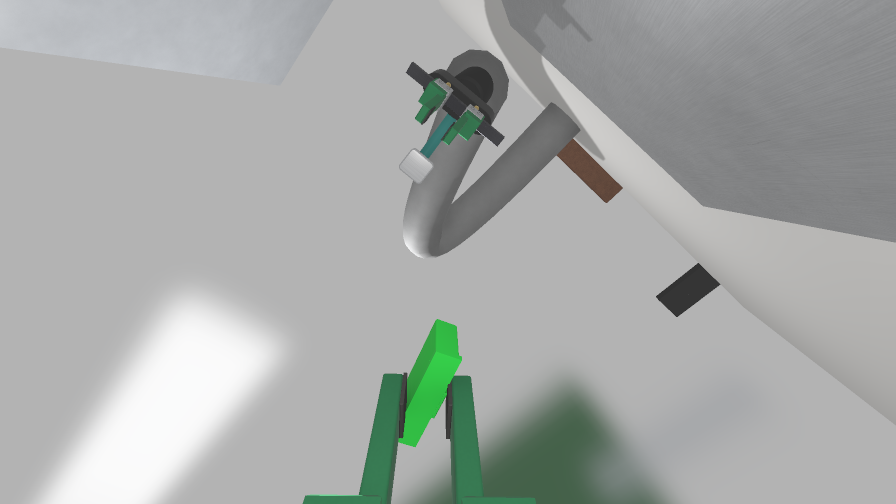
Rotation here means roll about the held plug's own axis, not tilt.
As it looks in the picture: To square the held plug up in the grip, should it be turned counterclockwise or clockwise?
Counterclockwise

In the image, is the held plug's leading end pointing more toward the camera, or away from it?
Away

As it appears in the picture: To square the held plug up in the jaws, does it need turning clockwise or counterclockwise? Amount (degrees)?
20 degrees counterclockwise

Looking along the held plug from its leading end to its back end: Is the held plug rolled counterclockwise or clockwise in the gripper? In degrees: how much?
20 degrees counterclockwise
